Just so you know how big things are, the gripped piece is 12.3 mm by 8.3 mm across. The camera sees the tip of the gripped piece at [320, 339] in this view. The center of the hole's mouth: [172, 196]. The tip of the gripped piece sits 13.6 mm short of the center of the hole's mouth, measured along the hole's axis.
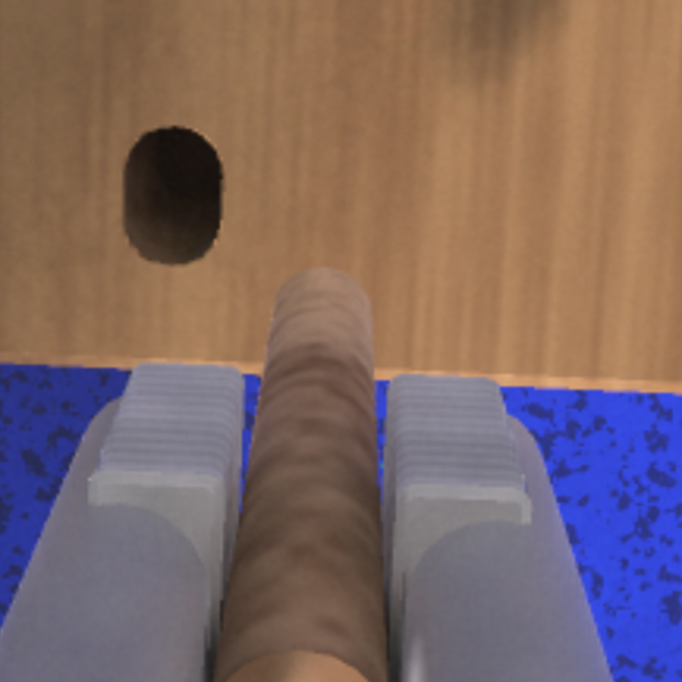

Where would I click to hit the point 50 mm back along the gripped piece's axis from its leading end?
[306, 581]
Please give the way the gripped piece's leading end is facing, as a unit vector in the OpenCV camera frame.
[-0.01, -0.17, 0.98]
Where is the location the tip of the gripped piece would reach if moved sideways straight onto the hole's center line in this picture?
[157, 229]
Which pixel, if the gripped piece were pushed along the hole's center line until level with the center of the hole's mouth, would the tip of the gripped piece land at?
[322, 298]
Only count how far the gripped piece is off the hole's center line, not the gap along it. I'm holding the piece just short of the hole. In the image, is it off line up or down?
down
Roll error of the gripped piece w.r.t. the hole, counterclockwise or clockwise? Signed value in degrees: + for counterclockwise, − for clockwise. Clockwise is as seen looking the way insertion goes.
0.0
